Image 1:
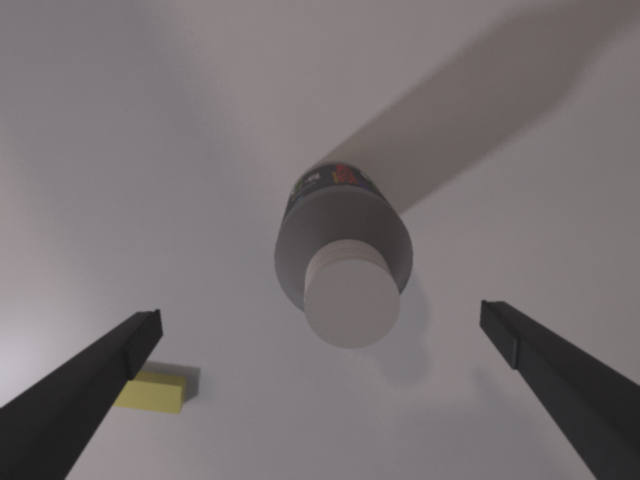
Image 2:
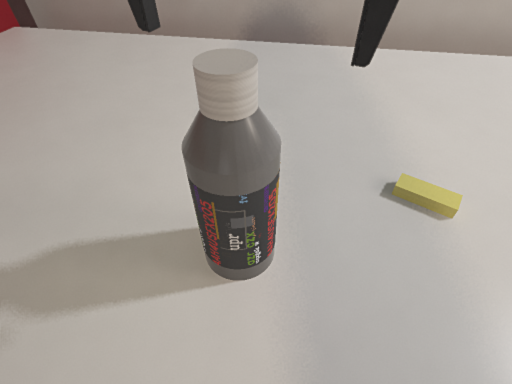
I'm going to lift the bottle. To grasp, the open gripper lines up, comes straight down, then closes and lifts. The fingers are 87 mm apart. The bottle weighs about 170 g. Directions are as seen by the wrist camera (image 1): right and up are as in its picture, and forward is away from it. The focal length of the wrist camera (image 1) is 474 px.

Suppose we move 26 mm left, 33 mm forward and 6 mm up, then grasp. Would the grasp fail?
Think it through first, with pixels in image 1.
Open fingertips: (119, 287) and (372, 280)
Their height above the table: 115 mm
Way in: a finger hits the bottle at (386, 299).
Answer: Yes.

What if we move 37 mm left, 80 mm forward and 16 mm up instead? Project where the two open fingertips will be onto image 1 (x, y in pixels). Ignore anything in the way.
(138, 254) and (335, 248)

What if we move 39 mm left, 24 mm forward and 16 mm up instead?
(65, 259) and (333, 251)

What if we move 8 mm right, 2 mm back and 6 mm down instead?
(190, 346) and (514, 337)
